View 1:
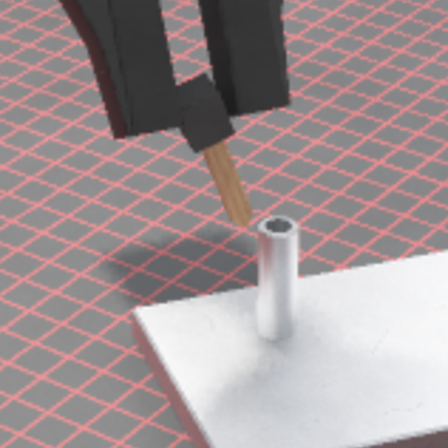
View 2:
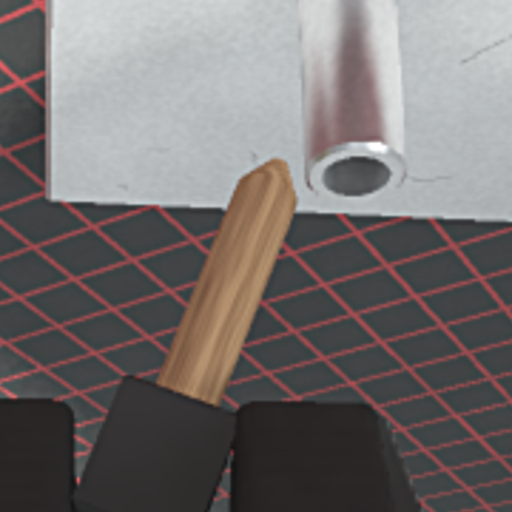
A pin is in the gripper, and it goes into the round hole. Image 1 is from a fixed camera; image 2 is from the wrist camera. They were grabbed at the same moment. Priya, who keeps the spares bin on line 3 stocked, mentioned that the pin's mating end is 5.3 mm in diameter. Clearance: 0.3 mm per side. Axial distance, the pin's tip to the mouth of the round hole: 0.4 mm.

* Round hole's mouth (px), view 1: (278, 225)
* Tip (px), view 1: (245, 225)
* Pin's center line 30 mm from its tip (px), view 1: (201, 116)
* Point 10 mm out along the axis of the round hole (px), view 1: (279, 185)
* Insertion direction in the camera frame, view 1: [-0.01, 0.84, 0.54]
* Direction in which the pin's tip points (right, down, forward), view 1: [0.29, 0.72, 0.63]
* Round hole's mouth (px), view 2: (356, 176)
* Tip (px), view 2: (279, 164)
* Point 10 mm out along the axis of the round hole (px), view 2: (361, 277)
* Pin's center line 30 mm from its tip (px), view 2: (157, 469)
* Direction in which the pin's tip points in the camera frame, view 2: [0.34, -0.85, 0.39]
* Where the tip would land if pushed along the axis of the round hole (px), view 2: (278, 159)
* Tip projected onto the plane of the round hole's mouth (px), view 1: (245, 226)
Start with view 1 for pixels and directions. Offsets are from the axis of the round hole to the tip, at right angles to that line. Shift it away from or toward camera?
Away
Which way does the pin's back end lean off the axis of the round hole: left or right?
Left
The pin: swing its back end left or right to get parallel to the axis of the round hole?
Right
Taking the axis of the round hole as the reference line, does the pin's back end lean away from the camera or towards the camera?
Towards
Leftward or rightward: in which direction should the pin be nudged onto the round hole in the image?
Rightward
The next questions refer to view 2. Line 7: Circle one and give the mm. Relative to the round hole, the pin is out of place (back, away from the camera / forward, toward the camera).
Forward, toward the camera, 3.1 mm
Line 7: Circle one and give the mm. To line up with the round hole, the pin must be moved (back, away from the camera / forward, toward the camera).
Back, away from the camera, 3.1 mm
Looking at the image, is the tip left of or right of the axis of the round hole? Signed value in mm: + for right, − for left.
-6.5
